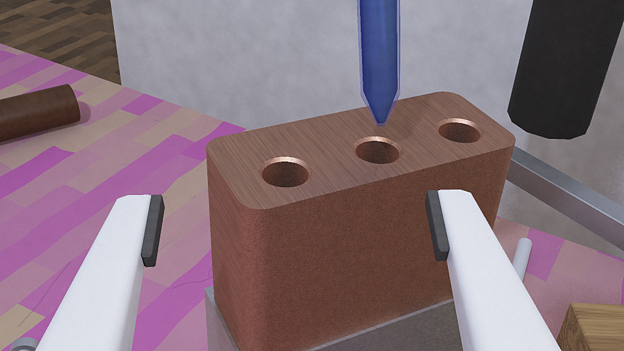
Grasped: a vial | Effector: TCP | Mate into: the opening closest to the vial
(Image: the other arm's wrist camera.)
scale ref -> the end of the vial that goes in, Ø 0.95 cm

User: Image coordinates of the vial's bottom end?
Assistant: [381, 124]
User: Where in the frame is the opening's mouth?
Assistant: [377, 149]
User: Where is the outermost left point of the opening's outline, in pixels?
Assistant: [355, 147]
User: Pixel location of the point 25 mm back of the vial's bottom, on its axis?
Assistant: [378, 26]
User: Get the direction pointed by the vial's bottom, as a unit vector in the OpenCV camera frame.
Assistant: [0.07, 0.84, 0.54]
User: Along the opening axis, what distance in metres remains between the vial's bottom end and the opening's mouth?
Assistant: 0.007 m
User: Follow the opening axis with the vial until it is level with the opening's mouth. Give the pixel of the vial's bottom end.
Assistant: [377, 149]
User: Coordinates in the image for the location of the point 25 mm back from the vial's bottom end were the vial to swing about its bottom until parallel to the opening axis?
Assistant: [392, 27]
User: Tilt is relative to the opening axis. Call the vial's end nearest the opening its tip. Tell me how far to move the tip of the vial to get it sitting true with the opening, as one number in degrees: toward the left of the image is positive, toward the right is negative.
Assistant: 7.1°
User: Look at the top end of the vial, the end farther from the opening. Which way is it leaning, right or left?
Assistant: Left
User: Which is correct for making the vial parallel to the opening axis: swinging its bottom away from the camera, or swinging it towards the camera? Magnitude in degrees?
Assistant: away, 0.6°
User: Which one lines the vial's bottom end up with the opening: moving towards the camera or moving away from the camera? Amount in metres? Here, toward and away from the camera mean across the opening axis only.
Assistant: 0.000 m
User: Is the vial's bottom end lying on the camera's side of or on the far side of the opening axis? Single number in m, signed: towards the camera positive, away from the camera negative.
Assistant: 0.000
